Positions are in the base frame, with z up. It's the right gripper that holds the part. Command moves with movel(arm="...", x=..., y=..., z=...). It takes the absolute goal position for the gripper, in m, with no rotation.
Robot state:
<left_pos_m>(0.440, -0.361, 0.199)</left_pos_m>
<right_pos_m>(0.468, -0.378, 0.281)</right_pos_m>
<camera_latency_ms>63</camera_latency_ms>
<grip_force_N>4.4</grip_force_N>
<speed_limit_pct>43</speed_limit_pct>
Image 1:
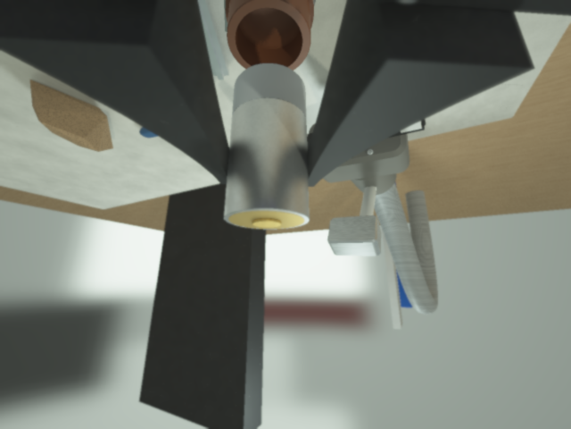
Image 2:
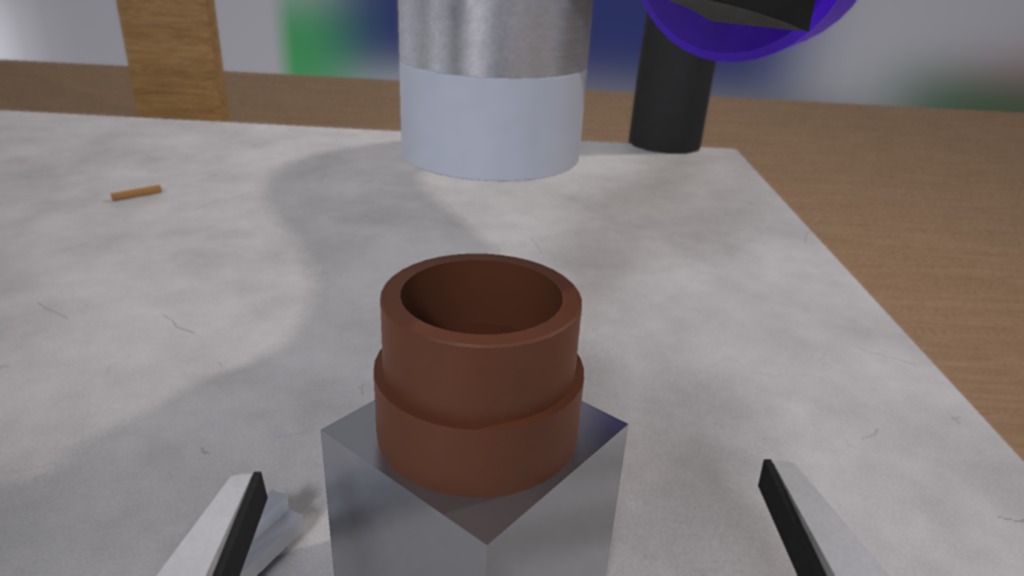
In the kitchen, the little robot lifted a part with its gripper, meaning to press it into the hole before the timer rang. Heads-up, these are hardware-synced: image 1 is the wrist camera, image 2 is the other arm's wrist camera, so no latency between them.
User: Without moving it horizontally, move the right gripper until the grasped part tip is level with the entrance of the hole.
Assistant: movel(arm="right", x=0.468, y=-0.378, z=0.251)
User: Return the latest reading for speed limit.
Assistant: 43%
